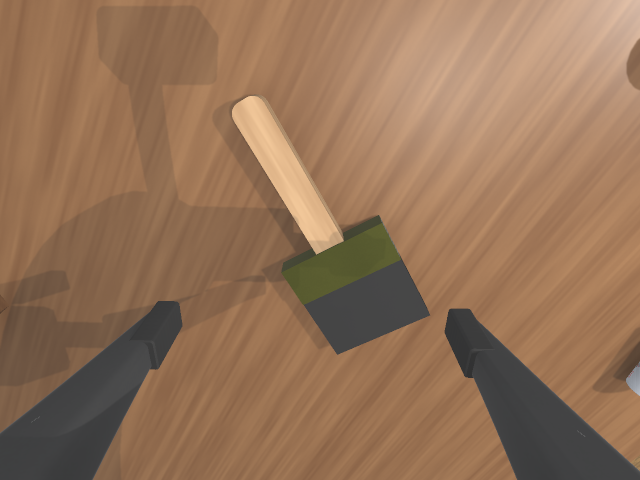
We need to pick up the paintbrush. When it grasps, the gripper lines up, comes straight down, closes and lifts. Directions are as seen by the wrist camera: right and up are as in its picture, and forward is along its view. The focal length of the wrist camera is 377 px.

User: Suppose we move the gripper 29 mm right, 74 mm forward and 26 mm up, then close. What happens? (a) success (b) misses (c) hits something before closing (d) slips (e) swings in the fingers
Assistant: a

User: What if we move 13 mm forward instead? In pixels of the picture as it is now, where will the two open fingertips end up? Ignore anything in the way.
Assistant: (192, 308) and (435, 314)

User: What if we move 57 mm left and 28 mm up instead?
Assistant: (36, 241) and (300, 248)

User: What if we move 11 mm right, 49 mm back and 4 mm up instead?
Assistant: (155, 333) and (550, 343)

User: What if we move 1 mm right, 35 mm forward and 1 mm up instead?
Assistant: (210, 297) and (424, 303)
